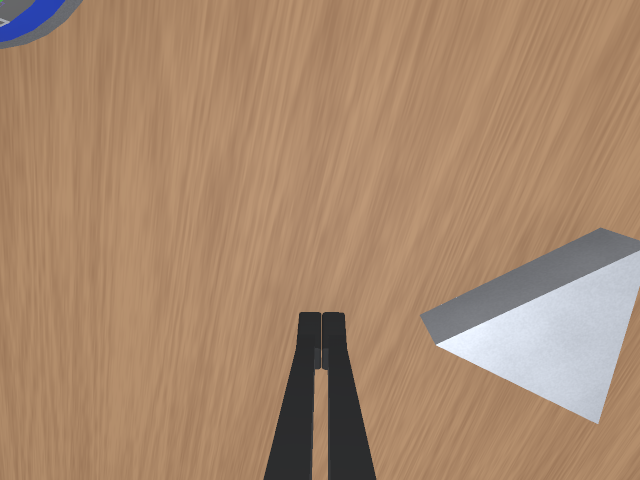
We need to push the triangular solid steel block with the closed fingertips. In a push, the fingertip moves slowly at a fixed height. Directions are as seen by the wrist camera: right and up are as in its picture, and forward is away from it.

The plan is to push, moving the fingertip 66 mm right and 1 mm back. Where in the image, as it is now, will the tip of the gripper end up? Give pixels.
[503, 321]

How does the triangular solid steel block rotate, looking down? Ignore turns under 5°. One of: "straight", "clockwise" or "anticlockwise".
straight
